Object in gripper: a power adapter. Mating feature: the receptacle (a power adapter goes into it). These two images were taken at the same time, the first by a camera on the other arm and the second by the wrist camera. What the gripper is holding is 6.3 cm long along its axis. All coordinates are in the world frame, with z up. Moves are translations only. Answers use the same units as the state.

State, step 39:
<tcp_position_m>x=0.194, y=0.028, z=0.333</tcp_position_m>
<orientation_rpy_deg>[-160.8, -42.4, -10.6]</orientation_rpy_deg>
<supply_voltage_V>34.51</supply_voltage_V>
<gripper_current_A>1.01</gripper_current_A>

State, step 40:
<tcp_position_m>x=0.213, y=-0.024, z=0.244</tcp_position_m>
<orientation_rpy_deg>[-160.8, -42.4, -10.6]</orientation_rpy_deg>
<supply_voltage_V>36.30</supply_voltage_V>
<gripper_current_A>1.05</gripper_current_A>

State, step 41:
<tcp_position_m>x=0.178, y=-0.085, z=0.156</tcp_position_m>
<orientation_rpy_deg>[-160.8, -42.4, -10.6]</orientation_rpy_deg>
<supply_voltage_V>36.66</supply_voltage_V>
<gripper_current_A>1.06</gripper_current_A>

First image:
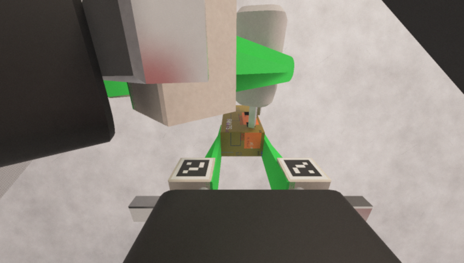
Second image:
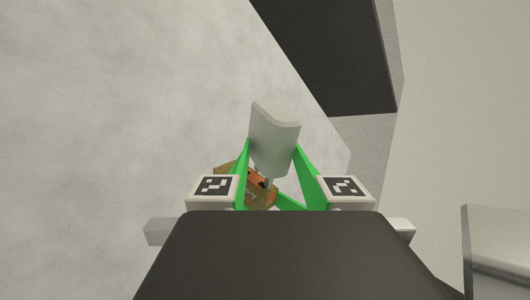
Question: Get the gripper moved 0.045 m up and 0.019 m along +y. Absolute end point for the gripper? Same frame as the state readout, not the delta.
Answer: x=0.178, y=-0.066, z=0.201
